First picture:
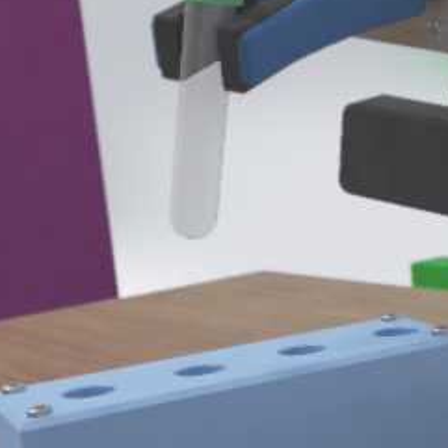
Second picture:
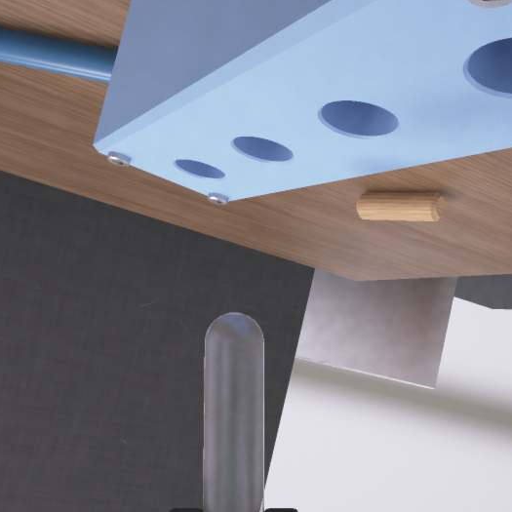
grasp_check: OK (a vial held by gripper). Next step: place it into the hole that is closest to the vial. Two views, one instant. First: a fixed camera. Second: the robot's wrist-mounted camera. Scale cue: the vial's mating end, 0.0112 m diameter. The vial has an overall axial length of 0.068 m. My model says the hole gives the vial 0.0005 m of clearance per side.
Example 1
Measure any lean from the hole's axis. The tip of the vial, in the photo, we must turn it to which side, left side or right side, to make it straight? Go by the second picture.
right
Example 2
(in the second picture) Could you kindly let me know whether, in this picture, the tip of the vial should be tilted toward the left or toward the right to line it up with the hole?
The tip should be tilted toward the right.
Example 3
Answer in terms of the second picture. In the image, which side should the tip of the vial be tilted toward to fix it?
Right
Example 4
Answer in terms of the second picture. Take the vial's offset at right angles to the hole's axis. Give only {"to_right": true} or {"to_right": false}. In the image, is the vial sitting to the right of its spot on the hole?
{"to_right": true}
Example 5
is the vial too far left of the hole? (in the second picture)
no
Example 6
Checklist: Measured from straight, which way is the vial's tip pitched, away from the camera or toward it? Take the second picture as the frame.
The tip is pitched 2° away from the camera.
